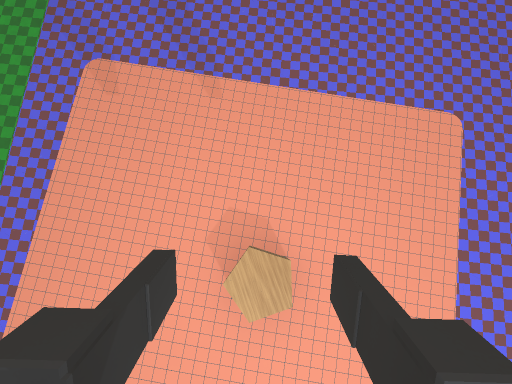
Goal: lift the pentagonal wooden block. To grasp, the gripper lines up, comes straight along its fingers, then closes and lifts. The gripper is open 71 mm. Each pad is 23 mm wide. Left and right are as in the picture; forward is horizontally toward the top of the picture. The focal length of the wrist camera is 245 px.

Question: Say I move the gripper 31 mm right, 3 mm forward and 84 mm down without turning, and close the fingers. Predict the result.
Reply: A finger hits the pentagonal wooden block on the way in.

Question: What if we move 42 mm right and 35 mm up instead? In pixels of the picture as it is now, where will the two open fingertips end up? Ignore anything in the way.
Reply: (273, 290) and (496, 297)

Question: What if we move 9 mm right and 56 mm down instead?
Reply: (215, 258) and (319, 261)

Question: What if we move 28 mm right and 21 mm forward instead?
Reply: (237, 225) and (388, 229)

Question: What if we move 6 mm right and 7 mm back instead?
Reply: (188, 287) and (344, 292)

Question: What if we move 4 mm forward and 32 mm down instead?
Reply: (194, 255) and (314, 259)

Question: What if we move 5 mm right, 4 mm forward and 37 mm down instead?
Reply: (203, 255) and (320, 258)

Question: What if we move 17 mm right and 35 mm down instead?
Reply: (223, 262) and (342, 266)

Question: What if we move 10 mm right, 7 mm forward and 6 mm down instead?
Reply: (201, 255) and (346, 259)
